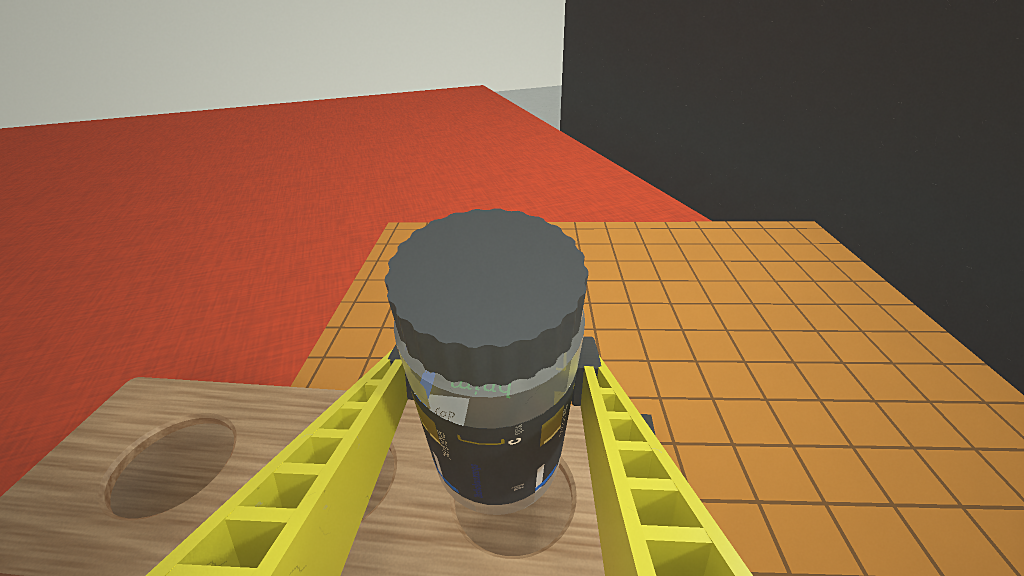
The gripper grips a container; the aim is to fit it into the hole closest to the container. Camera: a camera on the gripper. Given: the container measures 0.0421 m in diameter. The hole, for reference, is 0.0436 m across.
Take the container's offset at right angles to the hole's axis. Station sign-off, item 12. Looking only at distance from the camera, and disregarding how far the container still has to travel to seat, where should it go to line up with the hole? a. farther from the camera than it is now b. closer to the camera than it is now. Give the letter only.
b

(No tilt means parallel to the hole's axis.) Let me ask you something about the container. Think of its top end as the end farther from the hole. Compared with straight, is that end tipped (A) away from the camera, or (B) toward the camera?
B

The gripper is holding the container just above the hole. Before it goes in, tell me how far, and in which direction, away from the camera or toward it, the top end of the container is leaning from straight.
10.1 degrees, toward the camera

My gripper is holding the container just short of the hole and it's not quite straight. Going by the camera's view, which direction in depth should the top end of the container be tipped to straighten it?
Away from the camera

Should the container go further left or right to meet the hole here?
right

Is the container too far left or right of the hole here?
left
